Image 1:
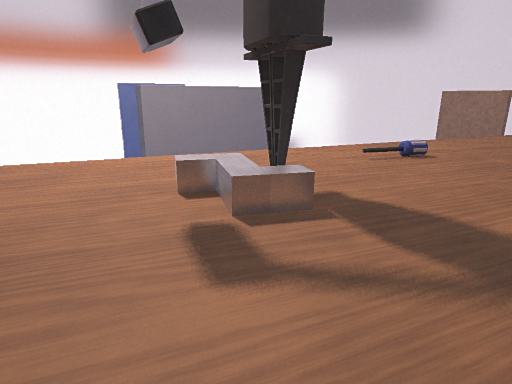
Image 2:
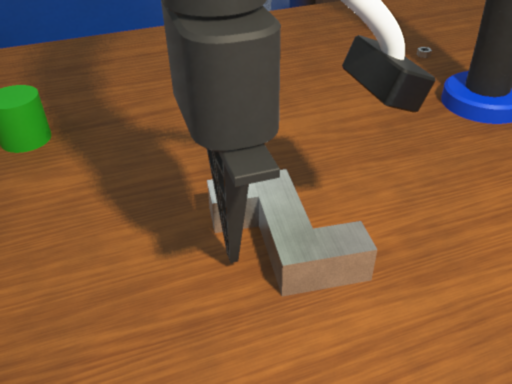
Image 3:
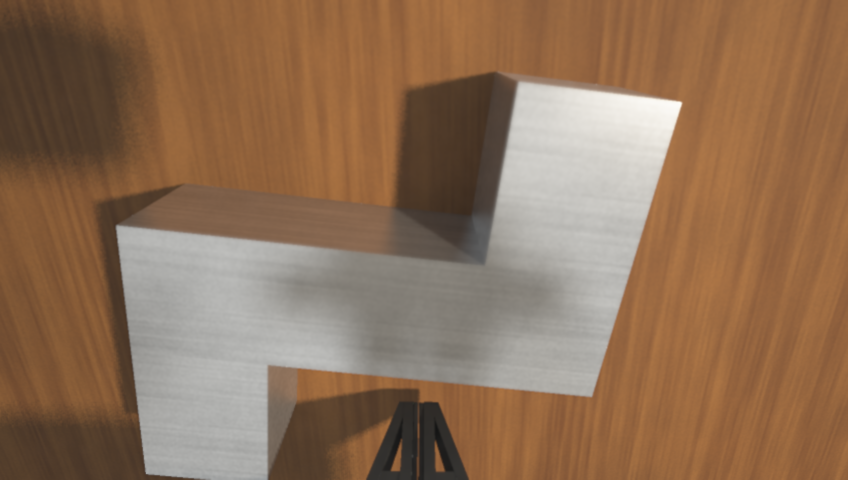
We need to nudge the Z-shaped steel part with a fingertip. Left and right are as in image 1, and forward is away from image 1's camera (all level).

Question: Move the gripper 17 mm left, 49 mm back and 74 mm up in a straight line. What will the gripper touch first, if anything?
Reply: Nothing
